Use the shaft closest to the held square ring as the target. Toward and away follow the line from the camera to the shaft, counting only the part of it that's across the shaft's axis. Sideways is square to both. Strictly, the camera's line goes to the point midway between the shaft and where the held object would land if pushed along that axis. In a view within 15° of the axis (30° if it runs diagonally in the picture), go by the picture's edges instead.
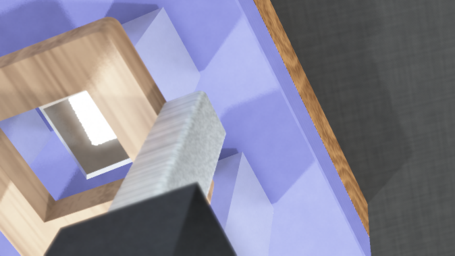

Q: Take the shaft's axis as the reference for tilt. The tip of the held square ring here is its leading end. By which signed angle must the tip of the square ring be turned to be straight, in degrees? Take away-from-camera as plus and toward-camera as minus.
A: +4°

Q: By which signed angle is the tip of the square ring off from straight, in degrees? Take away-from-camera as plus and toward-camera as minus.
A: -4°

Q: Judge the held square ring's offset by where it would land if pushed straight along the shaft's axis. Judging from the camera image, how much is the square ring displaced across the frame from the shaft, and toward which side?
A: 3 mm toward the left

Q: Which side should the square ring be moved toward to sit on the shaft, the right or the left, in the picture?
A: right

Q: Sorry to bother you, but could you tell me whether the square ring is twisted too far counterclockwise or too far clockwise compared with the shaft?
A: Clockwise

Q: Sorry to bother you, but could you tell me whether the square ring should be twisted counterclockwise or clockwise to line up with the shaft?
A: Counterclockwise

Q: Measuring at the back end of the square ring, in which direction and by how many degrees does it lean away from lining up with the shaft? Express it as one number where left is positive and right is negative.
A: -4°

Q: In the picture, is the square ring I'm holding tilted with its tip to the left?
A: Yes

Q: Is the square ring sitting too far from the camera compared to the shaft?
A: No
